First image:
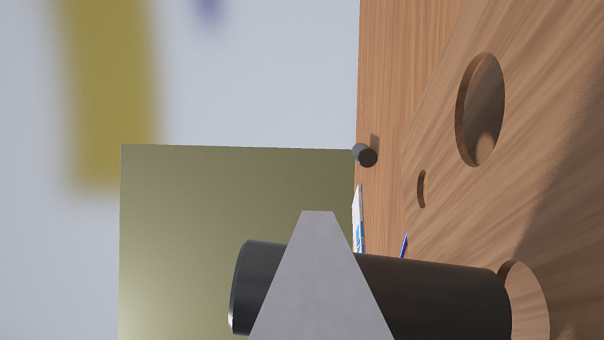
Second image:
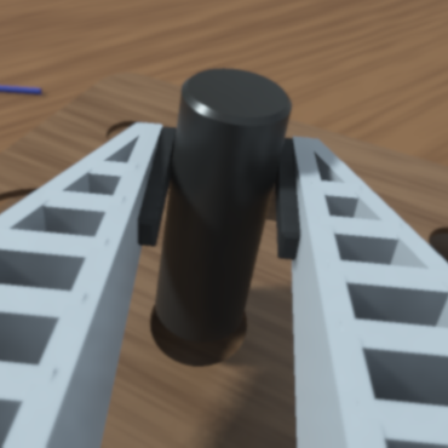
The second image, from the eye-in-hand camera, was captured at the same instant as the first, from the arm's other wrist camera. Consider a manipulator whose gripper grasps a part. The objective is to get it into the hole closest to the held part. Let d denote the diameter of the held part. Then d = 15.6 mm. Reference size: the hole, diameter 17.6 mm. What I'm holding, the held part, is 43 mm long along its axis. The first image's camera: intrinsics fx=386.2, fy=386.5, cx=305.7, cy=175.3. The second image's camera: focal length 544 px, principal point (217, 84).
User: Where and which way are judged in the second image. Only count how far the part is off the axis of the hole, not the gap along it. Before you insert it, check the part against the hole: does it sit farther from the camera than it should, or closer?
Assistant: Closer
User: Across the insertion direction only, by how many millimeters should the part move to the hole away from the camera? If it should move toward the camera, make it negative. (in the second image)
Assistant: +1 mm
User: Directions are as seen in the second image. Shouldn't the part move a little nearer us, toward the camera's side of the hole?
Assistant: No
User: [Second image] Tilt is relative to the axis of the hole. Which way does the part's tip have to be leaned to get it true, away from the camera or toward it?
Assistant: Away
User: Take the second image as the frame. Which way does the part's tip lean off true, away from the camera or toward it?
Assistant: Toward
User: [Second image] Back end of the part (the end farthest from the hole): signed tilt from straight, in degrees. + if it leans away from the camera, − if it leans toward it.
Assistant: 4°
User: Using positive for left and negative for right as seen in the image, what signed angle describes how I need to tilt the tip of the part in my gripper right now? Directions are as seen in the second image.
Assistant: -4°
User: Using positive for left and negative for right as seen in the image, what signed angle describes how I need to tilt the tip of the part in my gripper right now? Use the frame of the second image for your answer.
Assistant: -4°
